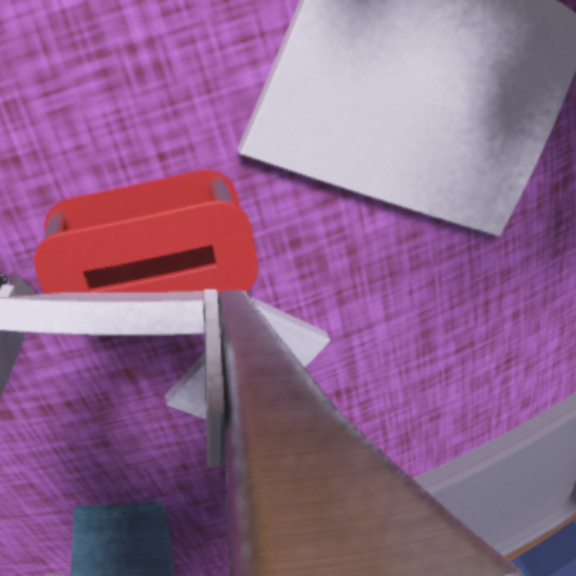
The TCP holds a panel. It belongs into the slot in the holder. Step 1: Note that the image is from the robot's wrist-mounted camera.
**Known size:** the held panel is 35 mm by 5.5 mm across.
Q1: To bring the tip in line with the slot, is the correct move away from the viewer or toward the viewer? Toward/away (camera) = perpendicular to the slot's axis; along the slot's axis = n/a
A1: toward
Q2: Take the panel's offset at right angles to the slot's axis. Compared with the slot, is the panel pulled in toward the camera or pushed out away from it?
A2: Pushed out
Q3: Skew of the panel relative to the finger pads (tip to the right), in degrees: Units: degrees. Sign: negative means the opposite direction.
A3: +0.3
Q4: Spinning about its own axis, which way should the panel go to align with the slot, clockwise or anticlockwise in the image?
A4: It should go anticlockwise.
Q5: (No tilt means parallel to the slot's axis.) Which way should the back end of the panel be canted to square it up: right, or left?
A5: It should be canted right.
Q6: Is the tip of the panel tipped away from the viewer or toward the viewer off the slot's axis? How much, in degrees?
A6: 33.1° away
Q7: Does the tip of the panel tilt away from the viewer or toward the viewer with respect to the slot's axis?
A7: away
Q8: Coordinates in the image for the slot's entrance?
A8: (150, 269)
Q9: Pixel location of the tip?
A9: (134, 303)
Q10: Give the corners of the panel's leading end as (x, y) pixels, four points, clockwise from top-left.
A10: (68, 292), (202, 291), (203, 311), (68, 312)
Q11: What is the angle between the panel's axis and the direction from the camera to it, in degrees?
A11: 7.4
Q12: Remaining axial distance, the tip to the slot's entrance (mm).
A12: 13.3 mm
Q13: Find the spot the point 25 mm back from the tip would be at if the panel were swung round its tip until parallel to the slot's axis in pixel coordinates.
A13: (136, 367)
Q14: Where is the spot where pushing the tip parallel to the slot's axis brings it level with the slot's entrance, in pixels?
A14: (134, 275)
